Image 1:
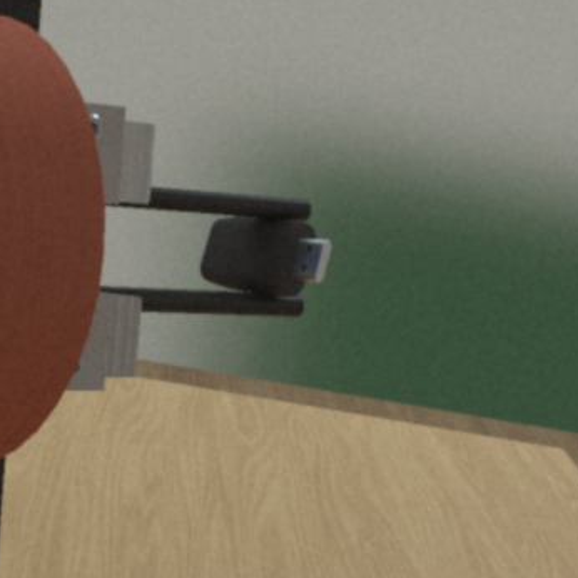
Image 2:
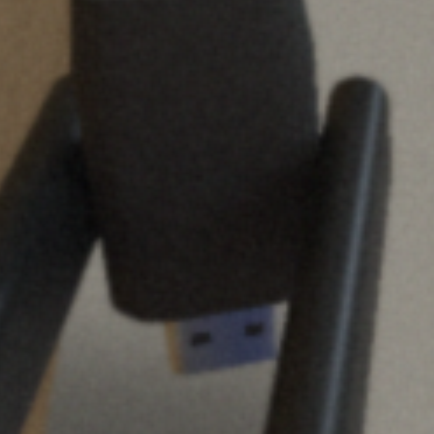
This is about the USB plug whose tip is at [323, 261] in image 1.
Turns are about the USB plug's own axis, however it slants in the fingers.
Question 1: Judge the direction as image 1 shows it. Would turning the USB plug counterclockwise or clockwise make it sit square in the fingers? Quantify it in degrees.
counterclockwise, 16°
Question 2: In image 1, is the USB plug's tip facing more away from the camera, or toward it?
toward
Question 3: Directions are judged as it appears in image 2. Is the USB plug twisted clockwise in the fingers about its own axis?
no
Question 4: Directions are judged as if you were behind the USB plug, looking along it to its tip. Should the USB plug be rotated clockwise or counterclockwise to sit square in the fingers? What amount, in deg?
clockwise, 16°
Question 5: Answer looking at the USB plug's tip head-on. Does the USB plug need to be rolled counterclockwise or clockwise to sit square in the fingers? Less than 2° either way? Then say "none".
counterclockwise
